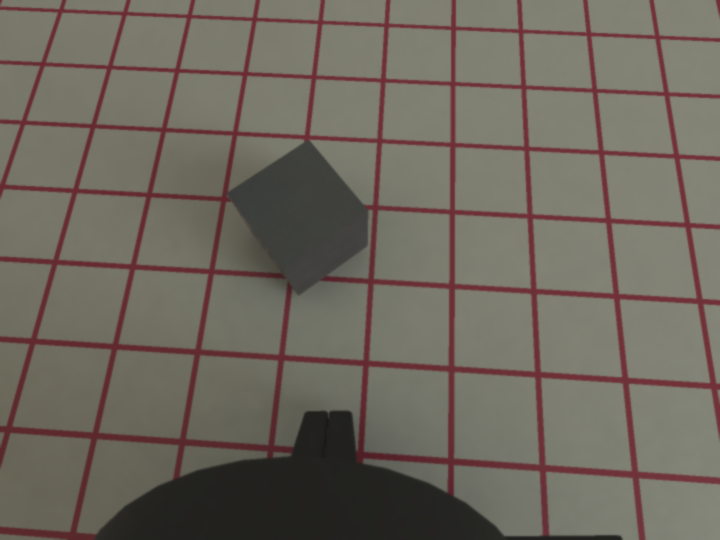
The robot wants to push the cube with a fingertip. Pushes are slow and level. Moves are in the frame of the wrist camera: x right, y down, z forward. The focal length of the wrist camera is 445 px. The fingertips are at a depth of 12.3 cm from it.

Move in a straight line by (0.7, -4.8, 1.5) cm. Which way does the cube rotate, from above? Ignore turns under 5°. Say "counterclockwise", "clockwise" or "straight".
counterclockwise

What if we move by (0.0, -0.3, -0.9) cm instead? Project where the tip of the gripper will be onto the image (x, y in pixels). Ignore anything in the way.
(326, 413)
